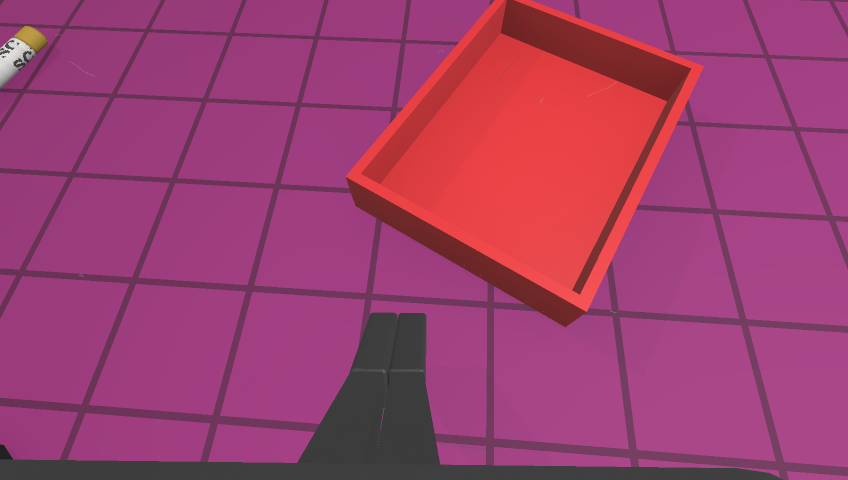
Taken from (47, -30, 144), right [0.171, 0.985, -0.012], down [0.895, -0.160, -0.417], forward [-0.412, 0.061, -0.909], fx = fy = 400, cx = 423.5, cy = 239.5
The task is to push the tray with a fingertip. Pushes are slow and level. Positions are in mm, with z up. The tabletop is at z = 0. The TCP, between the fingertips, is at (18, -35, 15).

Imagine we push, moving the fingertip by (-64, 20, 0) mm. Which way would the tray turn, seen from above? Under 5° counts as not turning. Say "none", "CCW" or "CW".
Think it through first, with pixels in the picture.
The push goes from (398, 327) to (425, 156).
In the picture, it goes mostly up.
The center of mass is at (527, 142). Projected to the push's height, it's at (532, 128).
The push's line passes left of the center of mass.
Pushing up, left of the center of mass, turns it clockwise.
Answer: CW
